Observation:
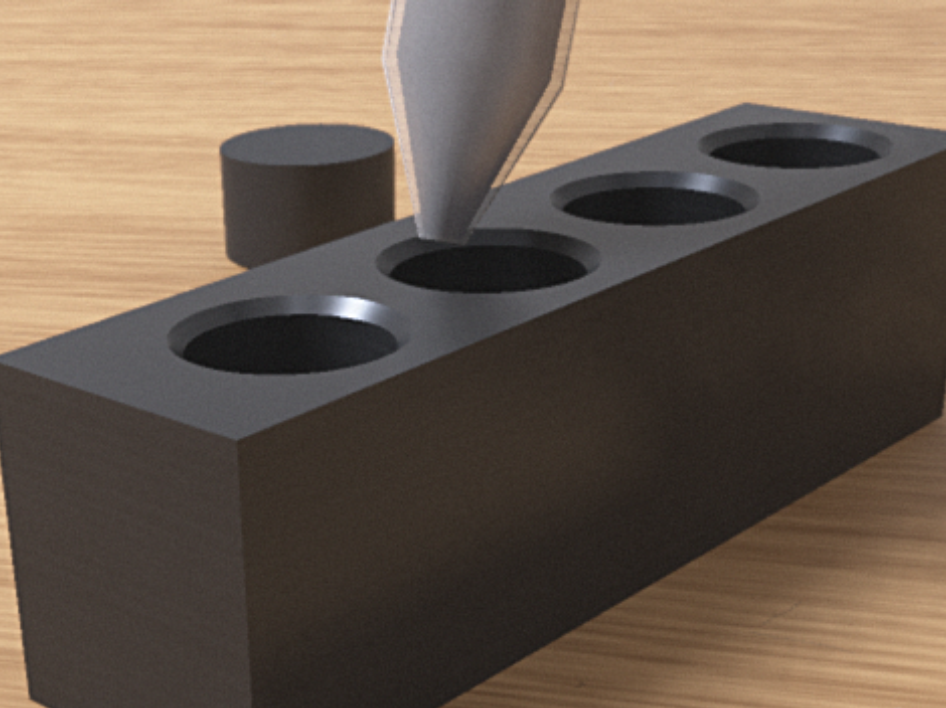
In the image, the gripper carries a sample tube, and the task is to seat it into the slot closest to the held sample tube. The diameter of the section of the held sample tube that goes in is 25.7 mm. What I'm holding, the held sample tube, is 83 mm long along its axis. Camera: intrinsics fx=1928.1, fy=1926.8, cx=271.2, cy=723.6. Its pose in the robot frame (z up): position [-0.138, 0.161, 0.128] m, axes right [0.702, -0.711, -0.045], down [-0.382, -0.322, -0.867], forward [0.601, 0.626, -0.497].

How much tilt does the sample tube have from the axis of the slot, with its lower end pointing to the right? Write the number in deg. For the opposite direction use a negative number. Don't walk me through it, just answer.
-11
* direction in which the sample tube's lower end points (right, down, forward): [-0.17, 0.96, 0.21]
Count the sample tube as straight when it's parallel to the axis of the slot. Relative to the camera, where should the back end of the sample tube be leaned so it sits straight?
Toward the camera
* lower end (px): [441, 242]
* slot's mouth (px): [488, 259]
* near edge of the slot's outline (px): [489, 289]
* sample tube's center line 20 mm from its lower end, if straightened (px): [441, 97]
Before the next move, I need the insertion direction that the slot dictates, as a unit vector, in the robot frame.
[0.00, 0.00, -1.00]
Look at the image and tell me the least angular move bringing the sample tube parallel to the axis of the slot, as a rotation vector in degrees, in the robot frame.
[3, -21, 0]
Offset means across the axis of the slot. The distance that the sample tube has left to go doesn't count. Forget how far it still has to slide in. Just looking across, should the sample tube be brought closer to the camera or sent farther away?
closer
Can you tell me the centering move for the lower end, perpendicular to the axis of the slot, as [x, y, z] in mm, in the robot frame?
[0.9, -7.8, 0.0]
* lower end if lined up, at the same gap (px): [488, 249]
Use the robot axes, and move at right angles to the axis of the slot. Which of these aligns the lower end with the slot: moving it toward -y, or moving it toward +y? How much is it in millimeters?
7.8 mm -y
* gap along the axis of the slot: 1.3 mm
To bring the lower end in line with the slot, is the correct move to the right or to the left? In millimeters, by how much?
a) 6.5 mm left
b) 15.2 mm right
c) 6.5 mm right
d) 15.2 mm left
c
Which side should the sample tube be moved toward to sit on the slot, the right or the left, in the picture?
right
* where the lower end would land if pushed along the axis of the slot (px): [441, 251]
